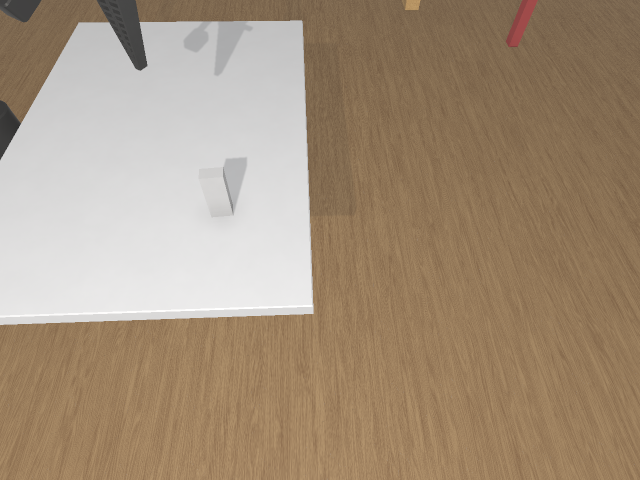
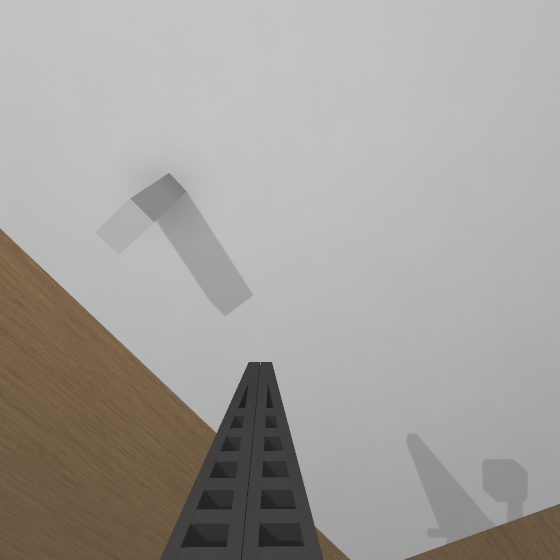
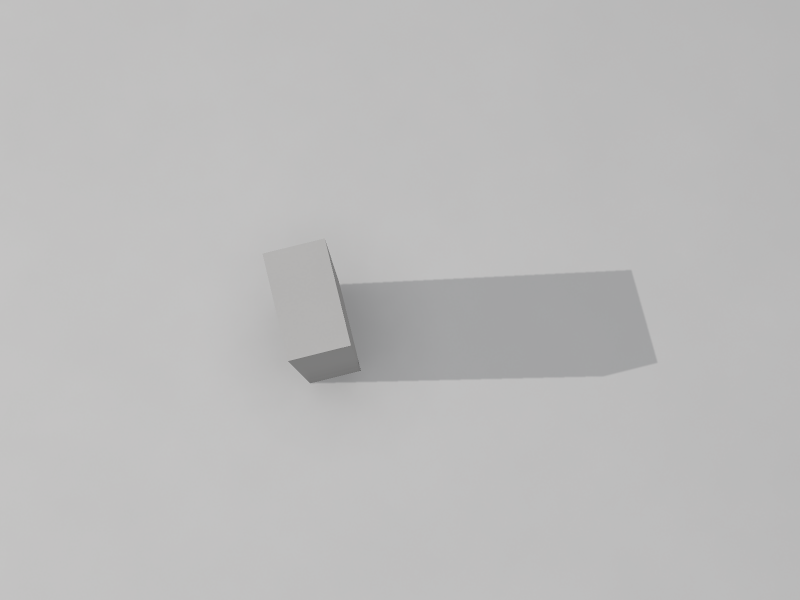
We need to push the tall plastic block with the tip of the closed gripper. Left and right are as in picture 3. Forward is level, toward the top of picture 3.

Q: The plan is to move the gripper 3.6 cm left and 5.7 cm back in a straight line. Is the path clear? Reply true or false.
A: true
